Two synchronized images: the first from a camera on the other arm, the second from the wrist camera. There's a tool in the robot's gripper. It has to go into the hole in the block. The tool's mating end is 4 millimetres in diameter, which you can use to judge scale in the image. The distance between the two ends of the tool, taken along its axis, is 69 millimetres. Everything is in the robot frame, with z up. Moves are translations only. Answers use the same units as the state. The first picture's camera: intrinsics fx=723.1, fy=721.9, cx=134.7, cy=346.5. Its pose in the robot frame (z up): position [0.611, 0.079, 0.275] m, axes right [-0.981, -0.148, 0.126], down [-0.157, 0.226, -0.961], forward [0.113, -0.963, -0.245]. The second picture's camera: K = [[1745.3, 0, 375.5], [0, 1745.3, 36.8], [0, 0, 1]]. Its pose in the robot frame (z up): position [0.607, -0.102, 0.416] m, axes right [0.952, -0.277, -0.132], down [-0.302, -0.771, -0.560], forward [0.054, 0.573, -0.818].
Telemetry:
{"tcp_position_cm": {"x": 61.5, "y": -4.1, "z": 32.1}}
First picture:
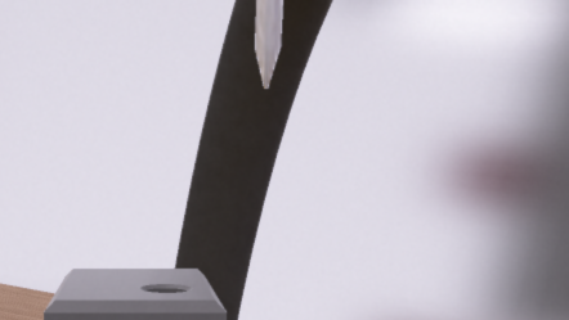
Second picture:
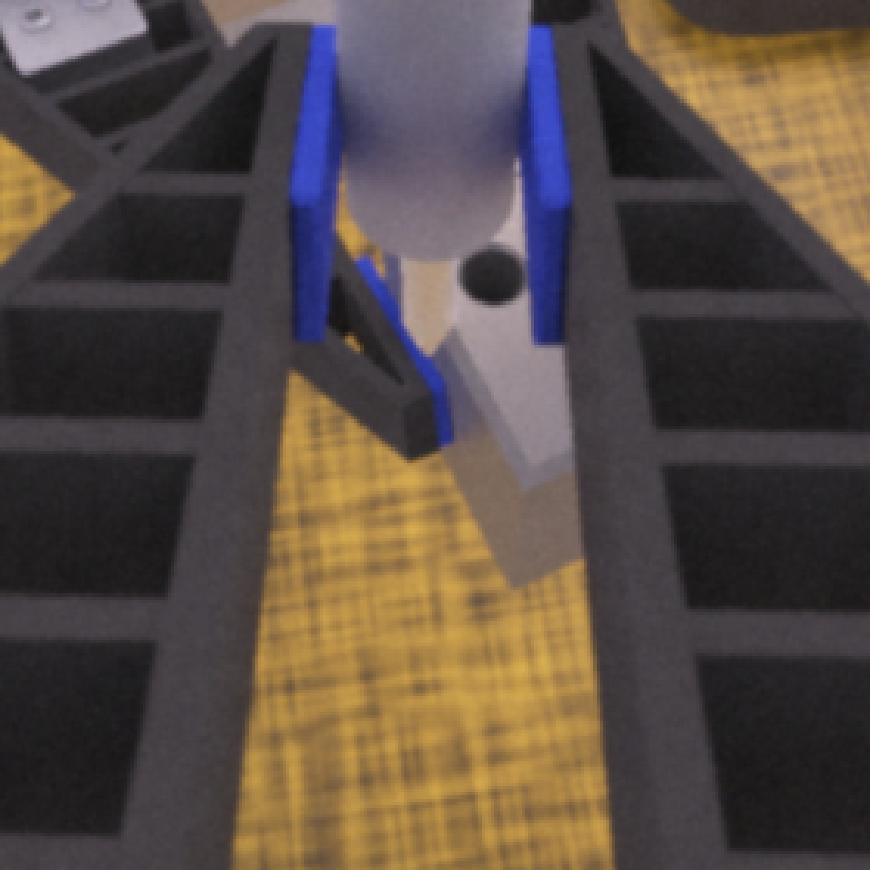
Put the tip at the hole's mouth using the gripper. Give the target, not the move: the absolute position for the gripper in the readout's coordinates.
{"x": 62.5, "y": -2.1, "z": 29.0}
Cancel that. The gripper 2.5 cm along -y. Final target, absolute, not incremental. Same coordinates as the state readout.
{"x": 61.5, "y": -6.6, "z": 32.1}
